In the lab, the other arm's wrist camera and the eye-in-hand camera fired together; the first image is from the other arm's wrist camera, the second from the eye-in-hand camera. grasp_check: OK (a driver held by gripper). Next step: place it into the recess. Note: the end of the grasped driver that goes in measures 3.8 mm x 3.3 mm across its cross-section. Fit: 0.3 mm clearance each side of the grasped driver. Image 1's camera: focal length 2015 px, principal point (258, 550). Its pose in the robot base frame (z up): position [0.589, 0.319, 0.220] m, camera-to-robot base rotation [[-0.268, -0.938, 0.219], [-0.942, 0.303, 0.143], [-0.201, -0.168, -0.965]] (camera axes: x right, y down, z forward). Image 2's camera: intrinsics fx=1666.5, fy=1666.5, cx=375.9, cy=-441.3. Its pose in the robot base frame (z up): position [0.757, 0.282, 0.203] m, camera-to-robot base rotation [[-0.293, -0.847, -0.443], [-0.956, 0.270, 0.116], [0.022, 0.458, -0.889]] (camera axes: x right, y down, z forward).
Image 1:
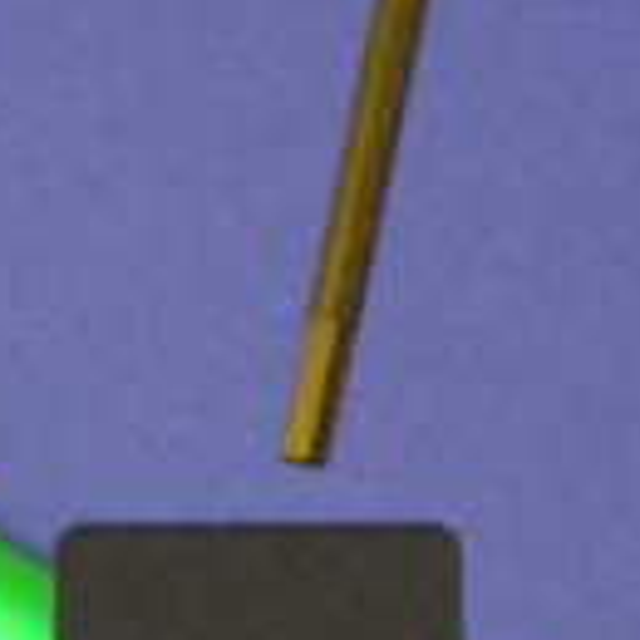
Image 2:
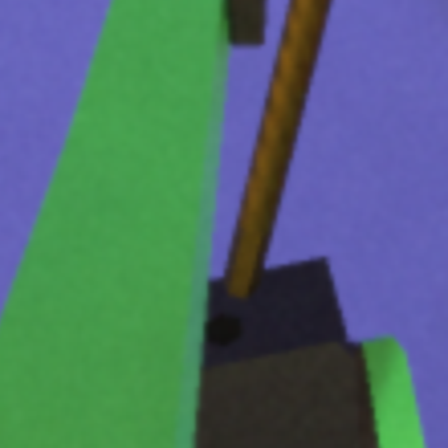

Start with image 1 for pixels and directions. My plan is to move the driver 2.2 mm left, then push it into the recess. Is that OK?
Not yet. Tilt the driver's back end 12° left and 11° away from the camera, pivoting on its tip. Roll it 8° clockwise, as seen from its back end. Then make that move, and slide it straight in.
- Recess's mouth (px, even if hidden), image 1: (271, 540)
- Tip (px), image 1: (302, 464)
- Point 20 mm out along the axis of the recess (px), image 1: (270, 271)
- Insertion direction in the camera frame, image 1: [0.00, 0.96, -0.29]
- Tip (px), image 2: (240, 284)
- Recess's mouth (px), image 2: (223, 330)
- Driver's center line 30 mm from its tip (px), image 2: (292, 72)
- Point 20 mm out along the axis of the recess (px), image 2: (207, 172)
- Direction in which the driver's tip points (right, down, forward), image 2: [-0.20, 0.86, 0.47]
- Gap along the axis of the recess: 5.5 mm
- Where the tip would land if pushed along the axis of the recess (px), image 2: (244, 326)
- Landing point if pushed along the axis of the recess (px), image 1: (302, 540)
